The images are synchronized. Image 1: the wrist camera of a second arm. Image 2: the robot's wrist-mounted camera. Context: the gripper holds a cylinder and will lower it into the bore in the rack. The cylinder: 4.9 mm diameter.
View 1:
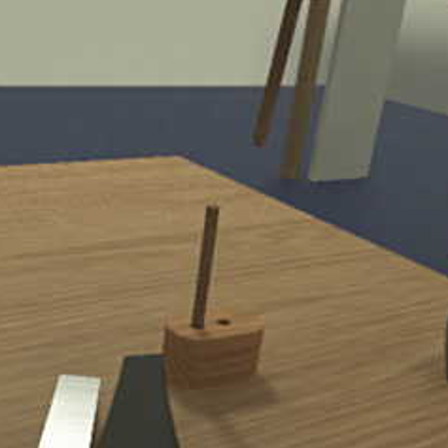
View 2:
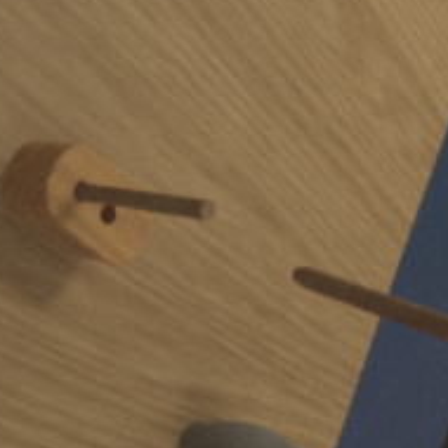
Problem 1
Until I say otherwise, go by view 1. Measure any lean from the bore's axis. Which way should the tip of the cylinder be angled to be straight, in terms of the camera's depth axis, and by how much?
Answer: Toward the camera, 5°
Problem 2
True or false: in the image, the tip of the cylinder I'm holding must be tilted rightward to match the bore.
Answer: True
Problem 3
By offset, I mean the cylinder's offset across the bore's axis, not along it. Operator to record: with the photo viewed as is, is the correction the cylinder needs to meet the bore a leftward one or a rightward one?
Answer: Leftward
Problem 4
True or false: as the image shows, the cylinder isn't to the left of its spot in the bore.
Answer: True
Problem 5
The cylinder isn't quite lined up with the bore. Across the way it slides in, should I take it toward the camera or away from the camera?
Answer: away
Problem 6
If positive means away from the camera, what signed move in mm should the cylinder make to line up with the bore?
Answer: +6.7 mm
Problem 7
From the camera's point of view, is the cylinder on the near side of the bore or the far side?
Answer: The near side.
